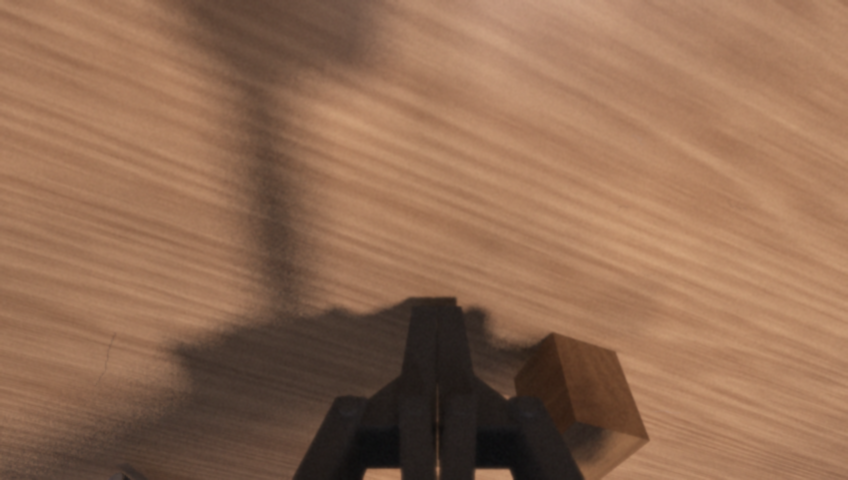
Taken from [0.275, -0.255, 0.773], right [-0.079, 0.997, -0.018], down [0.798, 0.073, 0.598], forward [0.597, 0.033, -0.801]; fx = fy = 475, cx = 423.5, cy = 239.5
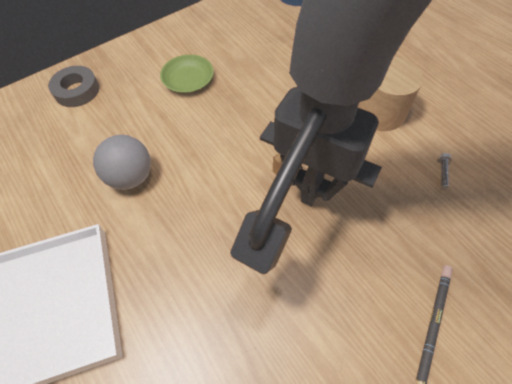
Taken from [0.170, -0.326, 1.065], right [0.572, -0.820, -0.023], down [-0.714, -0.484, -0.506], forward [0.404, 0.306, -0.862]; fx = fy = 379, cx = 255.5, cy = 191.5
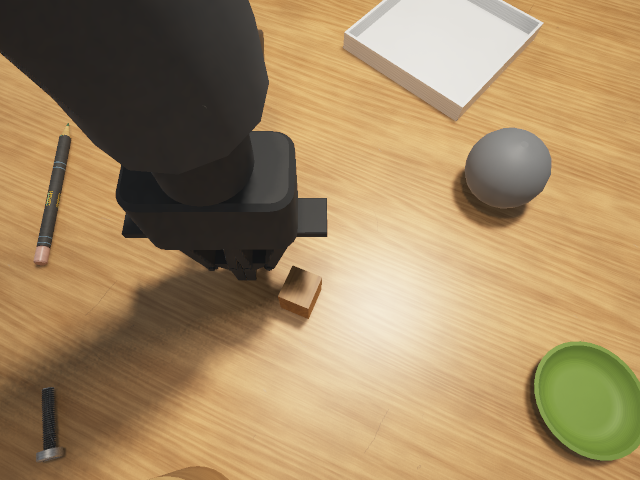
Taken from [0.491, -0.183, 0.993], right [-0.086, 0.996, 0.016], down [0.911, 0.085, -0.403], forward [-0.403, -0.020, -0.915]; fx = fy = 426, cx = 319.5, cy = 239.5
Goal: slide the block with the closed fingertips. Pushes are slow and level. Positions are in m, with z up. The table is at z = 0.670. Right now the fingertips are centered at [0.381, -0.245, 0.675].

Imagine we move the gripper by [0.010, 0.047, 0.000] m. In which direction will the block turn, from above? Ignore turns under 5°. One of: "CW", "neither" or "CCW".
CW
